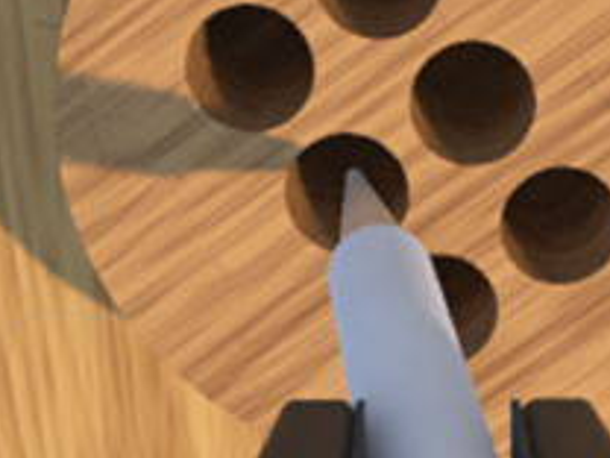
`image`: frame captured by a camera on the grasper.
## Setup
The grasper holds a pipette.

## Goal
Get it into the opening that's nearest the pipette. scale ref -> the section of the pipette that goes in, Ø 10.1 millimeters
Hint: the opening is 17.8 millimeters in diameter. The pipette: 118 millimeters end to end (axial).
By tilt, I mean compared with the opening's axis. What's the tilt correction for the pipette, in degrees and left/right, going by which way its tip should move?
5° right

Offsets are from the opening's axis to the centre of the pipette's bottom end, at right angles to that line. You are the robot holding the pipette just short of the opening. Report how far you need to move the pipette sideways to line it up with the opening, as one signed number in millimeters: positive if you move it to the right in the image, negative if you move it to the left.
-0.8 mm

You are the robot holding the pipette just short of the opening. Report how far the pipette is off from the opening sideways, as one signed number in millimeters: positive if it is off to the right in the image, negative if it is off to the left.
+0.8 mm

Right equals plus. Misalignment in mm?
0.8 mm

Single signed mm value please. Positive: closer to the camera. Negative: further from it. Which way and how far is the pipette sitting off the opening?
3.9
